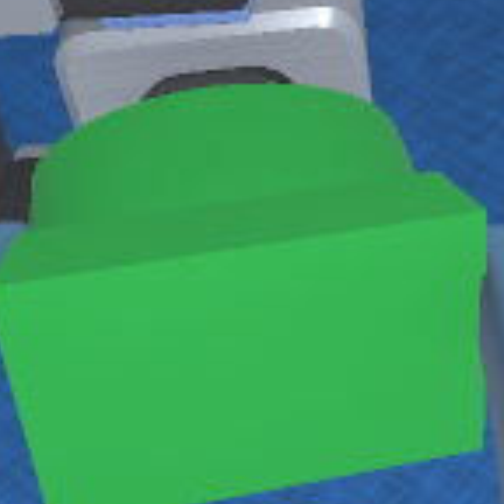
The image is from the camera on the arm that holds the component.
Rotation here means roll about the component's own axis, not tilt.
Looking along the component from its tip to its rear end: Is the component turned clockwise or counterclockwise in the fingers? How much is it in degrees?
Clockwise, 2°
